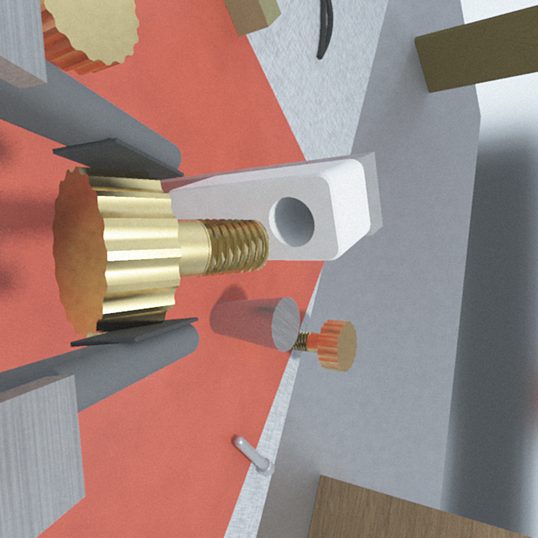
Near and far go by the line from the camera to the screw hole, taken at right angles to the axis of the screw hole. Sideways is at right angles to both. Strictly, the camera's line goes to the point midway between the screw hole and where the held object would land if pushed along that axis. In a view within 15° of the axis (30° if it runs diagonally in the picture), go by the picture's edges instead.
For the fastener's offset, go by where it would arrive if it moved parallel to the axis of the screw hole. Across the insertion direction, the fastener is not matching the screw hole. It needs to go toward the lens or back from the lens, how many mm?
Toward the lens, 9.6 mm.
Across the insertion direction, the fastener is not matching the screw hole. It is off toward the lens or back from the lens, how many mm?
Back from the lens, 9.6 mm.
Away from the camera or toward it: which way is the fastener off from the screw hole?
away
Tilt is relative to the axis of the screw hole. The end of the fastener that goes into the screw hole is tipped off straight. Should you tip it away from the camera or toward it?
away
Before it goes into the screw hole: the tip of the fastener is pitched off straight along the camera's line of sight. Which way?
Toward the lens
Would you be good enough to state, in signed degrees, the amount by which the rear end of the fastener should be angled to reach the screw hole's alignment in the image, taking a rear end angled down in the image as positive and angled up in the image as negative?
+21°
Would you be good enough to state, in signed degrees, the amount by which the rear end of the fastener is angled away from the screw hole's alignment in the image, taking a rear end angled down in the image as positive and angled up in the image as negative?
-21°
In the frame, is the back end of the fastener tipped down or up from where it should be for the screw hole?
up
